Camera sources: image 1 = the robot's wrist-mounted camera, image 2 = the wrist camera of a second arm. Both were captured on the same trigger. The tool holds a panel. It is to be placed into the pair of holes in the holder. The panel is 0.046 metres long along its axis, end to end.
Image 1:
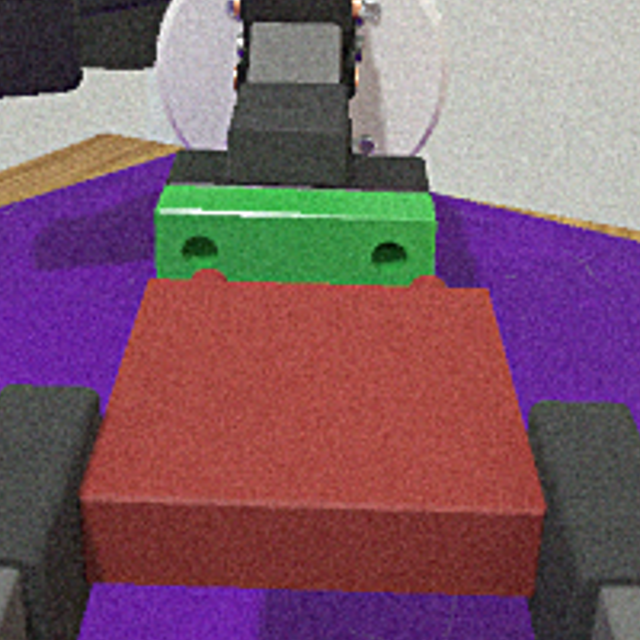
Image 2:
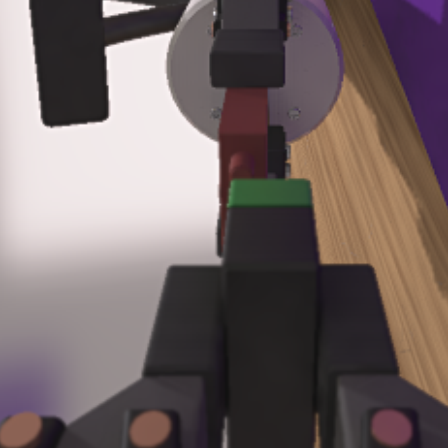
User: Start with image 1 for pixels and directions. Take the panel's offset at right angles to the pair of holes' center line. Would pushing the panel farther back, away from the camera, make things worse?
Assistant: No

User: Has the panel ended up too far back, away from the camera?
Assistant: No

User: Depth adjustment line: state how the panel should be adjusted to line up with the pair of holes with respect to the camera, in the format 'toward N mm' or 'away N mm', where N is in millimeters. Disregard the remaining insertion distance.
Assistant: away 6.5 mm

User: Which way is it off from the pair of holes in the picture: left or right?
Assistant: Right

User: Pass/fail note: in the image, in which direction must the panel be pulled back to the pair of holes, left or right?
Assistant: Left
